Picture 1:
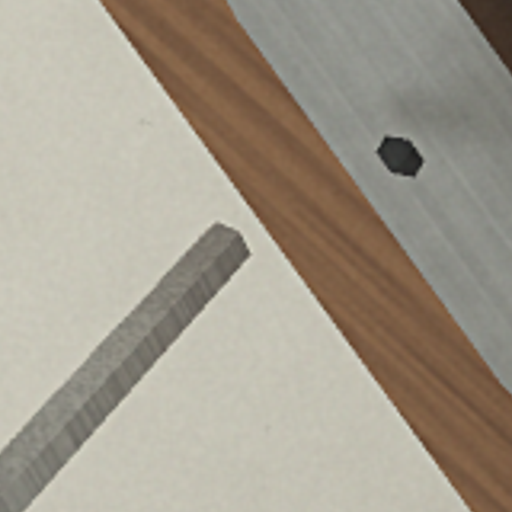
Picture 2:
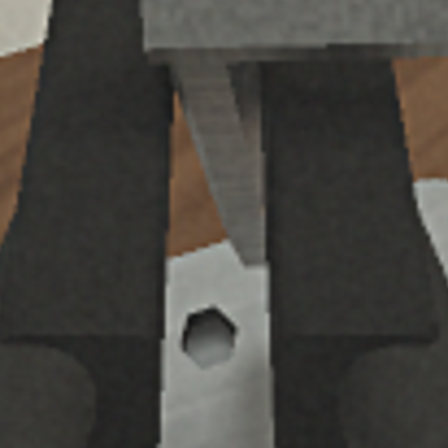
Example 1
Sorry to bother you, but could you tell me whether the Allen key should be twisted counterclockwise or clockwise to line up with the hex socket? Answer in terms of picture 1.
Counterclockwise
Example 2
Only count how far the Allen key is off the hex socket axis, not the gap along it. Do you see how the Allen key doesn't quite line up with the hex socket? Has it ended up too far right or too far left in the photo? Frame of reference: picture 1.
It's ended up too far left.
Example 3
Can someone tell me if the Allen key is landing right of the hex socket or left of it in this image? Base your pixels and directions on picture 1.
It's landing left of it.
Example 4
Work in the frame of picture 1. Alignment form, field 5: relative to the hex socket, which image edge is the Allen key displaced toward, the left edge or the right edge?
Left edge
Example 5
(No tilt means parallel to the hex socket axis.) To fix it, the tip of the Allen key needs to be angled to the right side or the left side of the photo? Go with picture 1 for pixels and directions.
It needs to be angled to the right side.
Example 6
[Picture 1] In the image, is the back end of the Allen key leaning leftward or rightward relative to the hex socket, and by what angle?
Rightward, 3°
